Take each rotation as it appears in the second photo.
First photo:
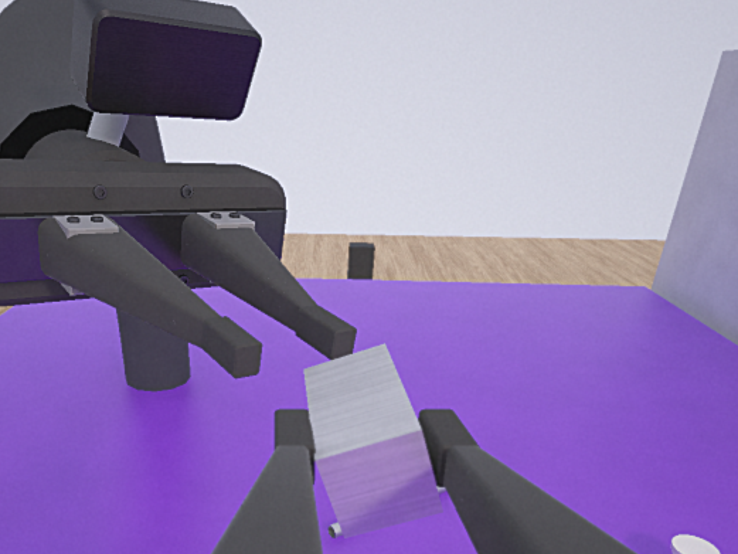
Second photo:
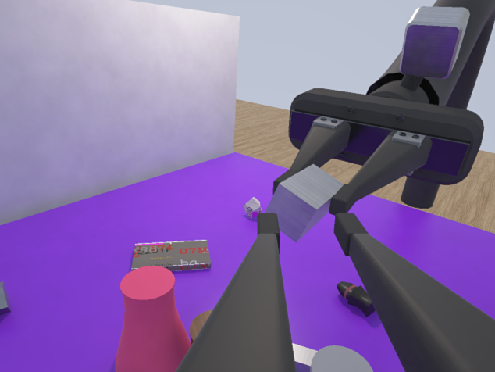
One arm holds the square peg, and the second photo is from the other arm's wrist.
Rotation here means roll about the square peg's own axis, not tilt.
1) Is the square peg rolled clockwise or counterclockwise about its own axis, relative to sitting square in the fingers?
Clockwise
